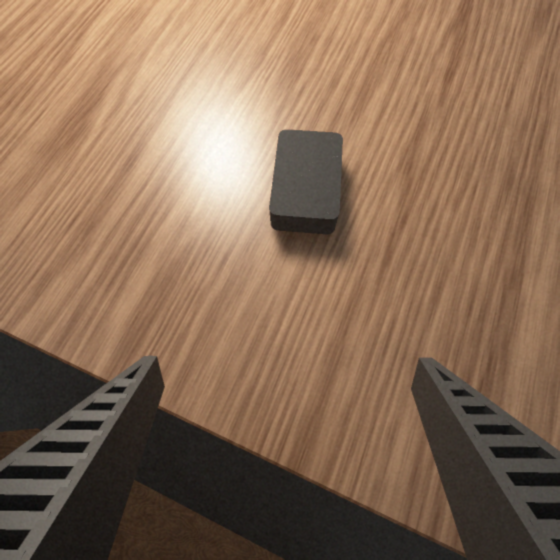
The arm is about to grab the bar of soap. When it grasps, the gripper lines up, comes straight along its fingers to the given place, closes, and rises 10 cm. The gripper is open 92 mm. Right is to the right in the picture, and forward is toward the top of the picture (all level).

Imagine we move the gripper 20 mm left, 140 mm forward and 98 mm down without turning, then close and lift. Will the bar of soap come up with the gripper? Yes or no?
No

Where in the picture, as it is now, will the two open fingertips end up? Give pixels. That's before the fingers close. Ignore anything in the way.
(201, 199) and (318, 198)

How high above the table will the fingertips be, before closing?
9 mm
